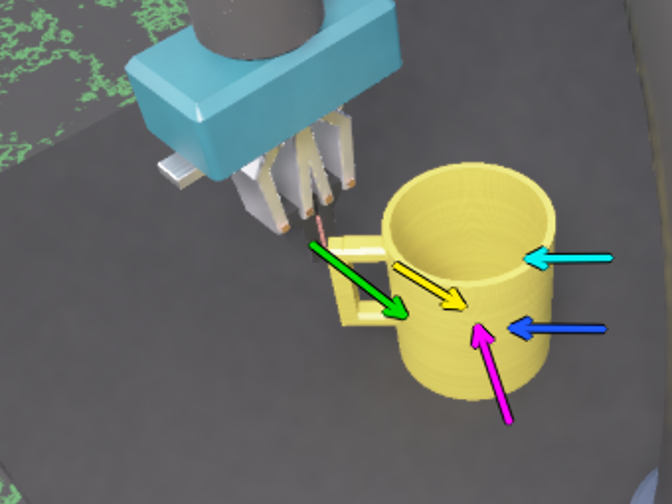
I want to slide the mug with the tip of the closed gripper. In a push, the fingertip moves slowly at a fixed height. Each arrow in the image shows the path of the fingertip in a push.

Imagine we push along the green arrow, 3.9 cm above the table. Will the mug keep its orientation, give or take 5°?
No
